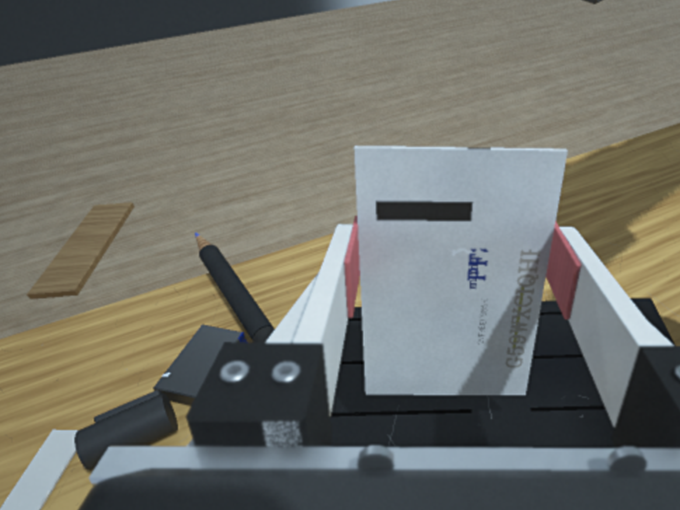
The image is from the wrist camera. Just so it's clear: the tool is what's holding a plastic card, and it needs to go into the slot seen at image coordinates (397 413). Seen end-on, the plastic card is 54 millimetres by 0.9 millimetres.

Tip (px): [445, 394]
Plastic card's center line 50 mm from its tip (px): [453, 268]
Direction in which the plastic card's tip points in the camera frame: [-0.02, 0.88, 0.48]
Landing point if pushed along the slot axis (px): [445, 421]
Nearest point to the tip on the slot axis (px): [394, 386]

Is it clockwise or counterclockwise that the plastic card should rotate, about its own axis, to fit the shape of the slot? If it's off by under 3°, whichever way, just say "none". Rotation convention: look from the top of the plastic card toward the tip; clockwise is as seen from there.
none

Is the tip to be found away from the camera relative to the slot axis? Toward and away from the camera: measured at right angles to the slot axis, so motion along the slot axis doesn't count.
No

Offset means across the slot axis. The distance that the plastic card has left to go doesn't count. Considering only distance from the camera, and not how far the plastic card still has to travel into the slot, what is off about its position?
It is too close to the camera

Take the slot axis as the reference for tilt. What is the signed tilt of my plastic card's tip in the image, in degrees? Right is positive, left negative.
-4.2°

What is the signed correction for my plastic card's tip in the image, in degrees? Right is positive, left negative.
4.2°

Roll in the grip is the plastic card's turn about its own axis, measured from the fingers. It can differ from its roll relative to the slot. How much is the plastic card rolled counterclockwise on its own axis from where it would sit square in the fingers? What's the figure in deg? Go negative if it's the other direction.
0.0

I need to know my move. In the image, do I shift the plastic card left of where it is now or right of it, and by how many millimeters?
Left of it, 17 mm

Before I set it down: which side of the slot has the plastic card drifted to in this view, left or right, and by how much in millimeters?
Right, 17 millimeters

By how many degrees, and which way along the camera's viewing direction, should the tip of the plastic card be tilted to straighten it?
11.2° away from the camera

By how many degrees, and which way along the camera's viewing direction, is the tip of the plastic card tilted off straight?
11.2° toward the camera
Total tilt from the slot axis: 11.9°
